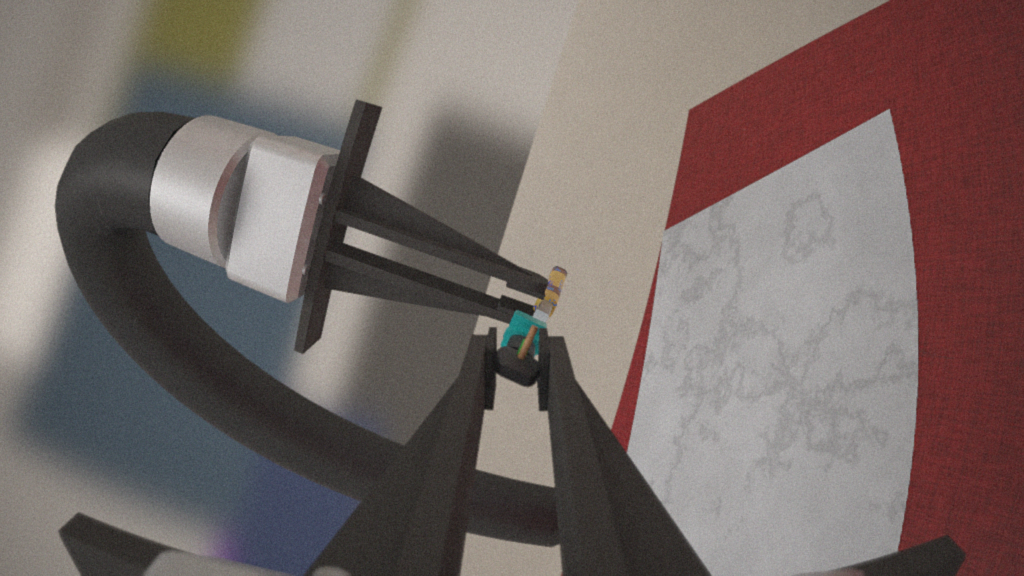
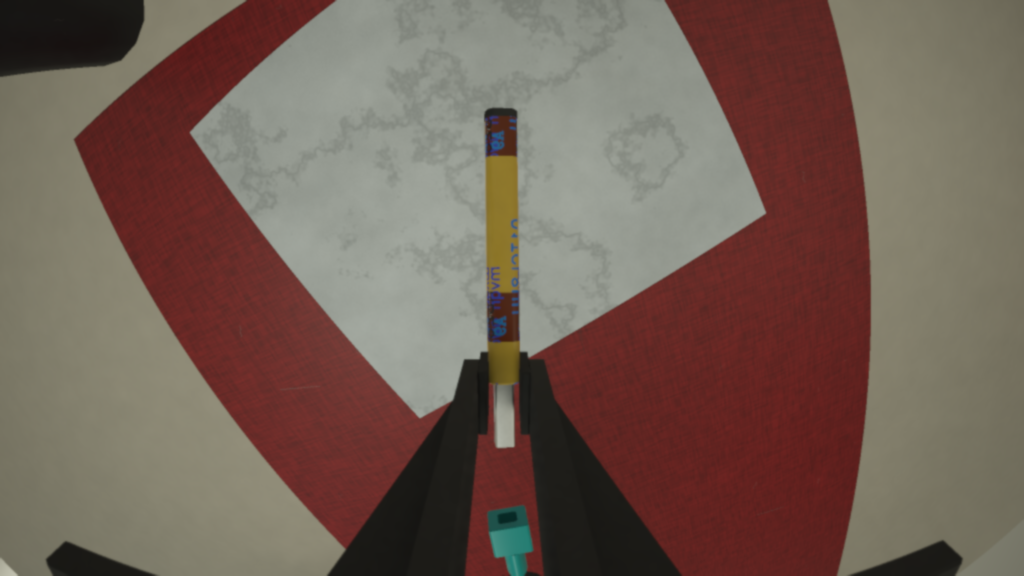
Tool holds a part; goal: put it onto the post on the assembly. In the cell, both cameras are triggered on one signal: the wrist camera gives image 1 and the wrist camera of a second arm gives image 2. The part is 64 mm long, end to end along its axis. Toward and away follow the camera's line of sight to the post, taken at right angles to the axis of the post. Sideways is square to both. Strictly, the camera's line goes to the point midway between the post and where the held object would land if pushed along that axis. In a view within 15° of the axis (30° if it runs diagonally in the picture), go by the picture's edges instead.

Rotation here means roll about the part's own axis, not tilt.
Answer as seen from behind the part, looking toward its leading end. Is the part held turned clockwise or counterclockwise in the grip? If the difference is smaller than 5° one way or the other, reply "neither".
Clockwise
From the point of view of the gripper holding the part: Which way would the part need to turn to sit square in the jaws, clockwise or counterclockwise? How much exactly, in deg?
Counterclockwise, 23°
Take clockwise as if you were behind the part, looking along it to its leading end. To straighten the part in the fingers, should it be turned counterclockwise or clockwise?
Counterclockwise
